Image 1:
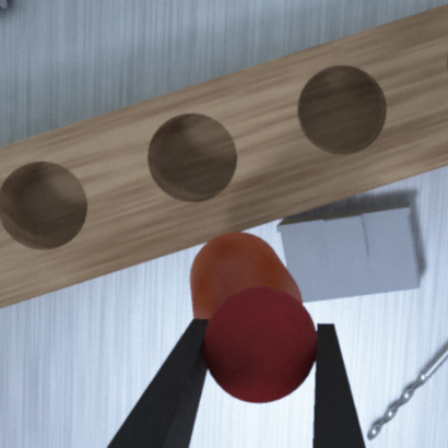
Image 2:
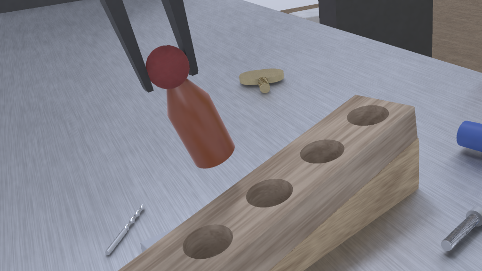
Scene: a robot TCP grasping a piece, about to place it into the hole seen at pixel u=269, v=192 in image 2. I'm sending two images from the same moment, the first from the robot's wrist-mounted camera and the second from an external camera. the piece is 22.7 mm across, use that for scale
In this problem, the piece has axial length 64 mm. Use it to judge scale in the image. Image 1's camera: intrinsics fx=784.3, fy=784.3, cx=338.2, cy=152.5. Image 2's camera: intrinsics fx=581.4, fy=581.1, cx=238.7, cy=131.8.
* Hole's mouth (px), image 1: [192, 157]
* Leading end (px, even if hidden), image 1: [236, 277]
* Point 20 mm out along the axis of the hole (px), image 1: [178, 163]
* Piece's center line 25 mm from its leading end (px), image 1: [245, 302]
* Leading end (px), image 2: [214, 154]
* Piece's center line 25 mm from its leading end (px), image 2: [194, 116]
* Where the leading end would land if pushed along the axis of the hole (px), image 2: [222, 180]
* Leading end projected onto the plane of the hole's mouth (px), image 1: [242, 263]
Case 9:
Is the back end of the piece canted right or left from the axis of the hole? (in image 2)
Left
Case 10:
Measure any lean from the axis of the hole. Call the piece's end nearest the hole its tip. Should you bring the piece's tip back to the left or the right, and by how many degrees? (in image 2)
The left, 10°
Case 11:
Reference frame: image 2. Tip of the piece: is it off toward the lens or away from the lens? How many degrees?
Away from the lens, 3°
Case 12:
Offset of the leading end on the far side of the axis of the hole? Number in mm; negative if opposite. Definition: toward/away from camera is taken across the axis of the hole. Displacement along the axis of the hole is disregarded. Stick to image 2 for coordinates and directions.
+22.6
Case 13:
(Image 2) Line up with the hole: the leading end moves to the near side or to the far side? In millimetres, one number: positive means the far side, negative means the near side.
-22.6
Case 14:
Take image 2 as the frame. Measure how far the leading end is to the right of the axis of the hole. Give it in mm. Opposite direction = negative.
-21.4
